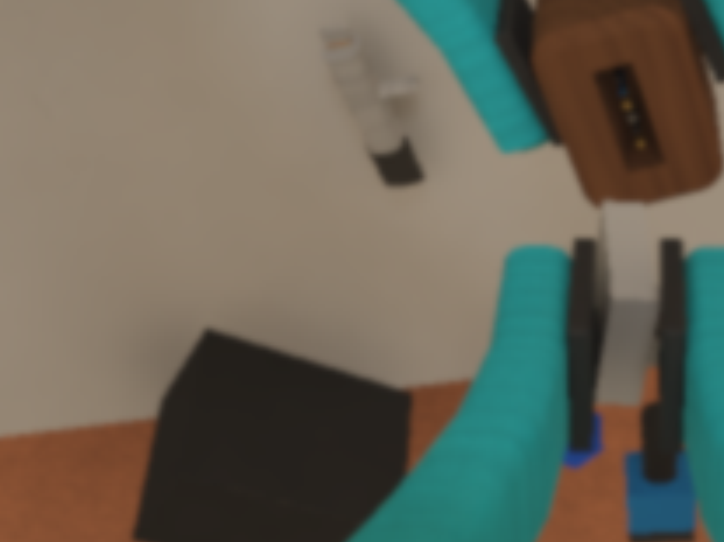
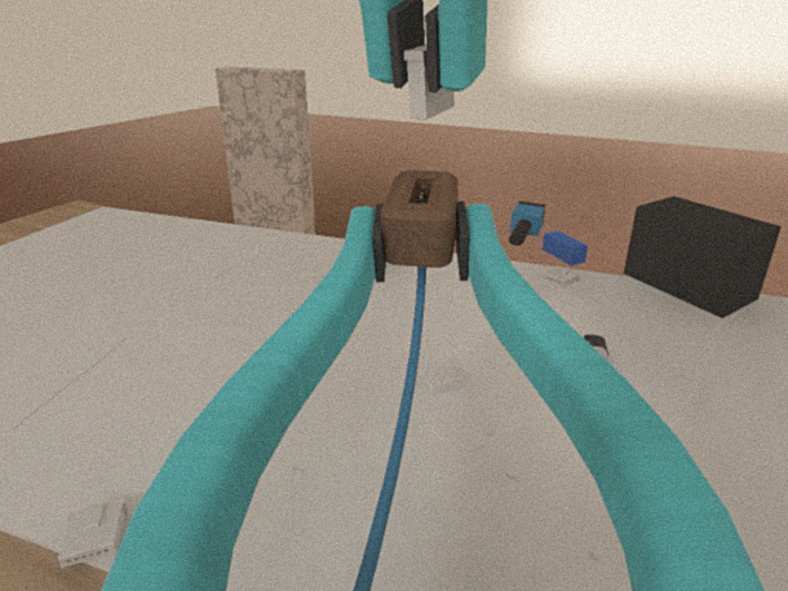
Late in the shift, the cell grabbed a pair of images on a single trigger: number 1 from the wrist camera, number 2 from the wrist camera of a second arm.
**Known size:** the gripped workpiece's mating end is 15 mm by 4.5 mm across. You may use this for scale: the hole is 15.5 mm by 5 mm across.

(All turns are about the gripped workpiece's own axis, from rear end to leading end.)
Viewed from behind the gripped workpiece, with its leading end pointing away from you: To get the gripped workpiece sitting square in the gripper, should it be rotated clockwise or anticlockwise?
Anticlockwise

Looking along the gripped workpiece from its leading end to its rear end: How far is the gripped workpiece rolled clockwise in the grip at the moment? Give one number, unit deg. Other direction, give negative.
-7
